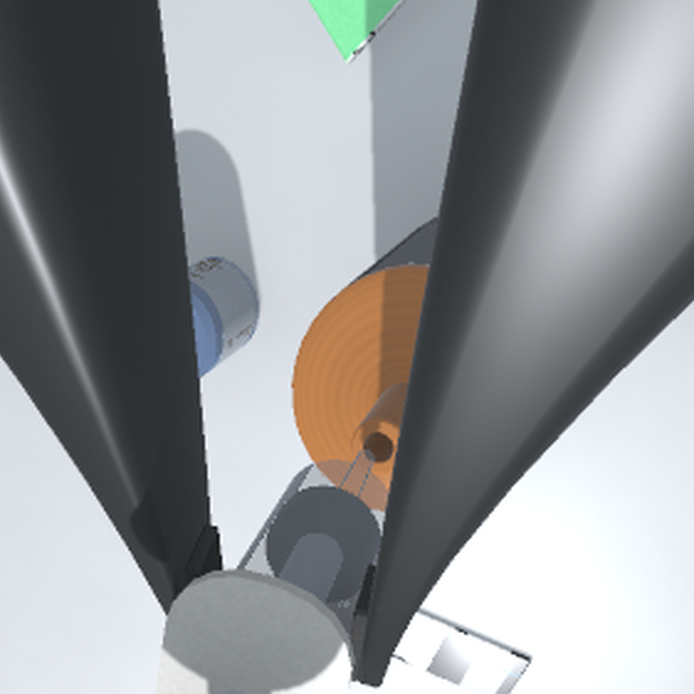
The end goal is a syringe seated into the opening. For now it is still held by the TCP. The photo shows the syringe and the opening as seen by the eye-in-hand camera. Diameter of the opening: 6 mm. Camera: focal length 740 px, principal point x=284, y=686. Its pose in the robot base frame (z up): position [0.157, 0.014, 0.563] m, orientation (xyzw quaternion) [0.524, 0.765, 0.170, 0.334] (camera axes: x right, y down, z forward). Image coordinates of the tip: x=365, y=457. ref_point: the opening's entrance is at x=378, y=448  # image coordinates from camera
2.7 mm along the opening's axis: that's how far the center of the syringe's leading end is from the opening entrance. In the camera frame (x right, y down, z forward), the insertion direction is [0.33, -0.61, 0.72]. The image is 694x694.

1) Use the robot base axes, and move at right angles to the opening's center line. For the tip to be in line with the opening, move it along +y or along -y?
+y
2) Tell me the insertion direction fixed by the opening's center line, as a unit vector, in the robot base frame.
[0.00, 0.00, -1.00]
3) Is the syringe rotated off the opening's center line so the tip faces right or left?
Left
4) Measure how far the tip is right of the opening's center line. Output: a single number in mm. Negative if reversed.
-2
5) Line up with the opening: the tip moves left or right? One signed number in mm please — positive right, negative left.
+2
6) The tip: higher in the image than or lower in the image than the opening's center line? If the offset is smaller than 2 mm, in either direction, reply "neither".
neither
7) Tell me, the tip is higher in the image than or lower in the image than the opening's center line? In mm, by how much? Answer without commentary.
1 mm lower
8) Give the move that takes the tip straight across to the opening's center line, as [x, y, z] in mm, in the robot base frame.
[-1.5, 1.3, 0.0]
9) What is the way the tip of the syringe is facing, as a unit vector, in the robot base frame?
[0.01, -0.06, -1.00]
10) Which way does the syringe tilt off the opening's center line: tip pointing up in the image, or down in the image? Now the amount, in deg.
0.3° up
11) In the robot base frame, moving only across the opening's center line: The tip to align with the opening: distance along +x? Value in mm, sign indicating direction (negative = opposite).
-1
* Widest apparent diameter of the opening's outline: 32 px
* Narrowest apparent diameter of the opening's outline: 30 px
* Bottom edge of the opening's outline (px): x=377, y=463
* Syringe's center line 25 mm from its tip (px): x=336, y=519
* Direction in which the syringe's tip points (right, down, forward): [0.28, -0.63, 0.73]
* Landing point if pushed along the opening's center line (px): x=369, y=452
